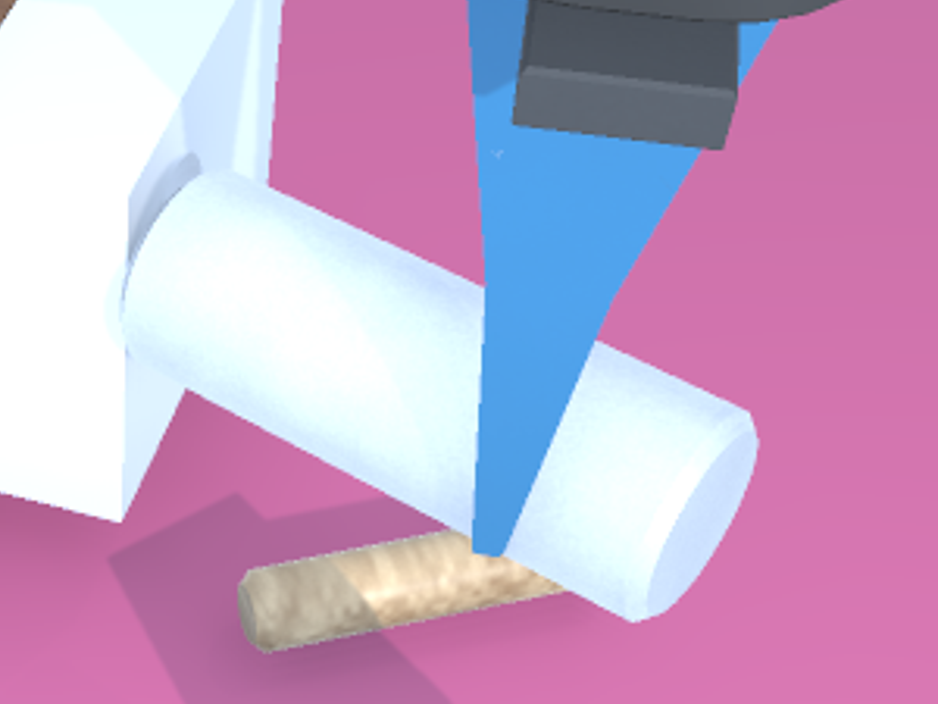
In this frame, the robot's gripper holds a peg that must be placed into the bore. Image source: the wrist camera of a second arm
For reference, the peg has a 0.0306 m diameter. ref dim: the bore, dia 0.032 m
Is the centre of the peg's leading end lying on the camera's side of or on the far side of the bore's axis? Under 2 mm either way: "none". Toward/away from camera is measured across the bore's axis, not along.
Camera's side

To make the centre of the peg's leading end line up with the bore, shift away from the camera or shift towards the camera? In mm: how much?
15.5 mm away

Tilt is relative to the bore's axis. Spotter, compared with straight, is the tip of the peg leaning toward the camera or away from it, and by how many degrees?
Away from the camera, 16°
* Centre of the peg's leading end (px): (177, 263)
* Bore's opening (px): (170, 257)
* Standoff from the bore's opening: 4.7 mm
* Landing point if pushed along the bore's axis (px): (146, 256)
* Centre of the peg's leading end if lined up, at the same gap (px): (199, 264)
